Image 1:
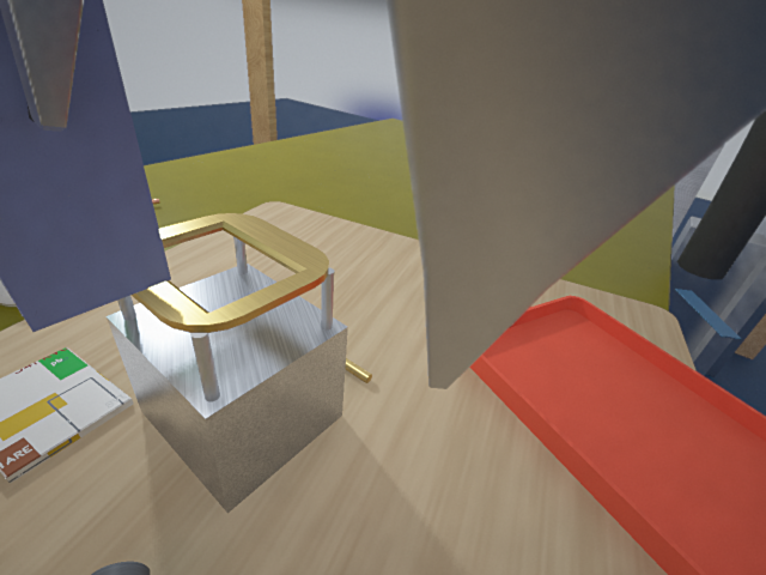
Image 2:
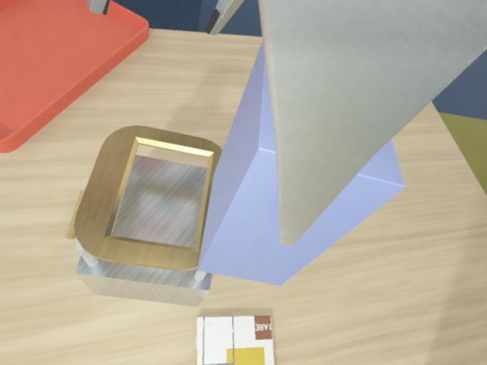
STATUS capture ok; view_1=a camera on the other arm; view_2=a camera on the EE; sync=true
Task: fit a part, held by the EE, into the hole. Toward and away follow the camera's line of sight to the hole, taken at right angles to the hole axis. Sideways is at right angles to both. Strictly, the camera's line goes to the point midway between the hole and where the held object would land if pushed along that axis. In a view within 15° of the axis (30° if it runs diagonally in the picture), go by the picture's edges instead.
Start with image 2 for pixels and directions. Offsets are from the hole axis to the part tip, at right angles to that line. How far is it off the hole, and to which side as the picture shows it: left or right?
41.0 mm to the right
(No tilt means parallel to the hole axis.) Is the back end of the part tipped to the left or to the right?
right
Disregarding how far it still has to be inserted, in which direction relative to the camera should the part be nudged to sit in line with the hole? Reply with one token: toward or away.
away
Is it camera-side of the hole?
Yes.
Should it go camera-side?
No.
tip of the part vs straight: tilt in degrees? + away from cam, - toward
-6°
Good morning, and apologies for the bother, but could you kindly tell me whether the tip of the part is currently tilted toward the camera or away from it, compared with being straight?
Toward
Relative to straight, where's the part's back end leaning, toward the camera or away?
It's leaning away from the camera.
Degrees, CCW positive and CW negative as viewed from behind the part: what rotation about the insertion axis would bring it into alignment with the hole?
2°
